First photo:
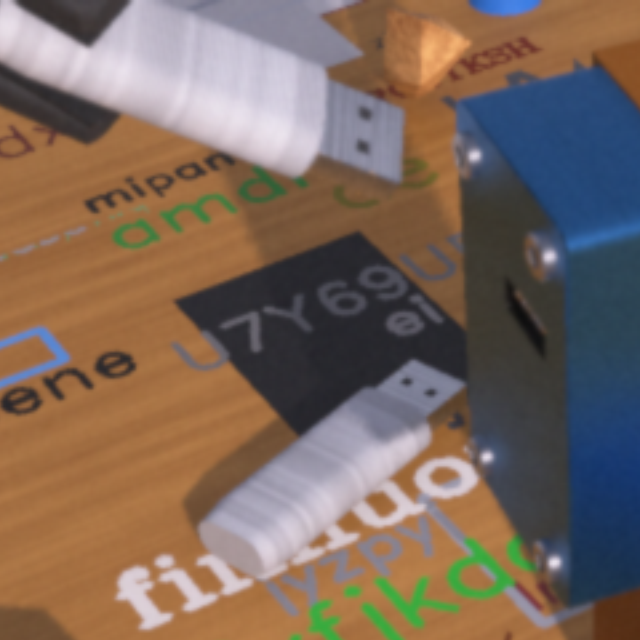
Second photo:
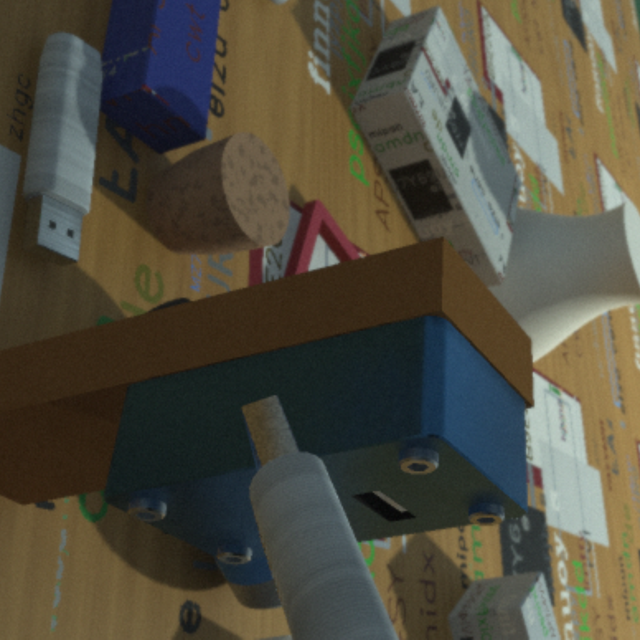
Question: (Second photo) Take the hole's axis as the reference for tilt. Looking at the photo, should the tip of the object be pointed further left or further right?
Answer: It should be pointed further right.
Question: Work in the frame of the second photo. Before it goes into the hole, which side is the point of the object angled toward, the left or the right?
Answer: It's angled toward the left.
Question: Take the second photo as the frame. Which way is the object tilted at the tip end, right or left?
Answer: Left
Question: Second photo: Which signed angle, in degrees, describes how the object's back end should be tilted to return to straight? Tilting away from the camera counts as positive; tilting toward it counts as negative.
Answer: +27°
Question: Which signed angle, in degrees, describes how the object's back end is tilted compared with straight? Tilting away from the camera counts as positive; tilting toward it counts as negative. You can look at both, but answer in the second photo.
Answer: -27°
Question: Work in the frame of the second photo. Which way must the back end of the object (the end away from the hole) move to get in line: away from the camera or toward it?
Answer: Away from the camera
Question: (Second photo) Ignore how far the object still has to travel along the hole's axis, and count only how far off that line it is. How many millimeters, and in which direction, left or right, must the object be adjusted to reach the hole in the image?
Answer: 16.5 mm, right
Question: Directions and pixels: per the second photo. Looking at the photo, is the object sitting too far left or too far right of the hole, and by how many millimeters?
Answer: Too far left, 16.5 mm
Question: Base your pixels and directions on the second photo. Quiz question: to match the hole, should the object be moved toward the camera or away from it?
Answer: Away from it
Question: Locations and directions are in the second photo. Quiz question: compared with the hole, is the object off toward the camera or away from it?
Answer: Toward it
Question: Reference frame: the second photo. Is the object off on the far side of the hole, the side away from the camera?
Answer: No
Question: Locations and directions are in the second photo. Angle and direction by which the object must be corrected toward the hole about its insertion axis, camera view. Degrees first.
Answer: 25° counterclockwise
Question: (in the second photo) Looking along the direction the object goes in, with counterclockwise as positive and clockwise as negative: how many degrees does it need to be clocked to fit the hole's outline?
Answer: 25°
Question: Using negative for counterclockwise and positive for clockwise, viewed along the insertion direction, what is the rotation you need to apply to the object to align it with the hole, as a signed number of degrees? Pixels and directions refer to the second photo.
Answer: -25°
